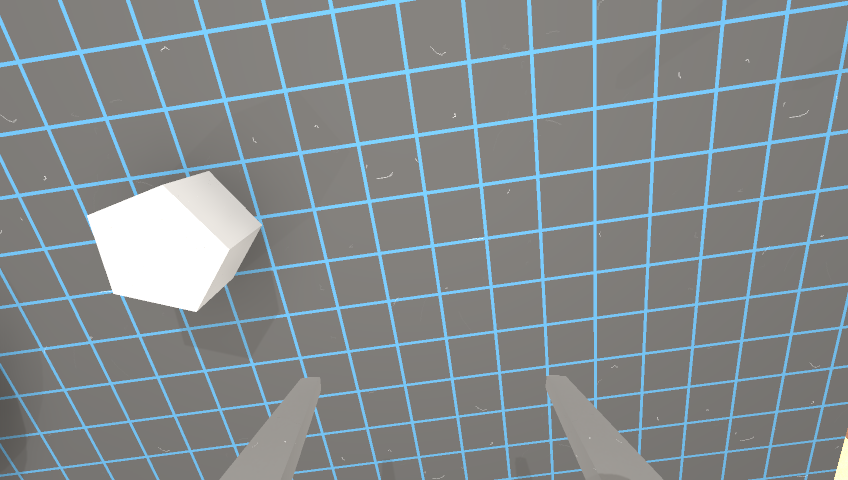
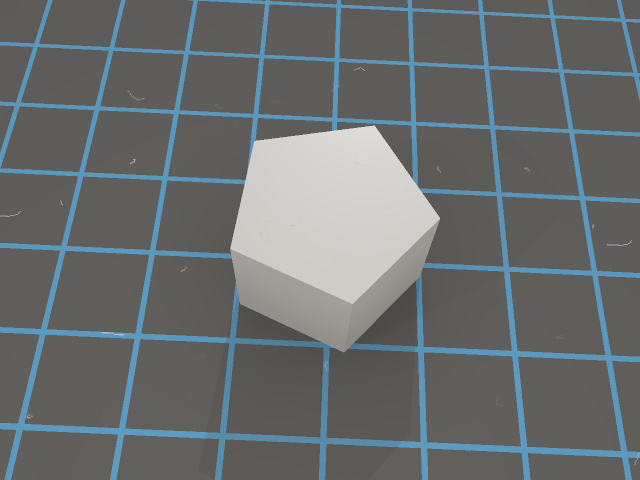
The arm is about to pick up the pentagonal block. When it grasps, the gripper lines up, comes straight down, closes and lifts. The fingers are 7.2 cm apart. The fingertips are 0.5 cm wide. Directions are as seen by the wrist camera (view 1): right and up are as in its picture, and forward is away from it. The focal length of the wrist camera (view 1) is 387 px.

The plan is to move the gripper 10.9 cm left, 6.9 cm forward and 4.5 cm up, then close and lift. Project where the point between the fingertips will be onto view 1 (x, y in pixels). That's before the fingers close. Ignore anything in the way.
(210, 241)

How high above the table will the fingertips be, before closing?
0.9 cm

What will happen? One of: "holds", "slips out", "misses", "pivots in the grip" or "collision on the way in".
holds
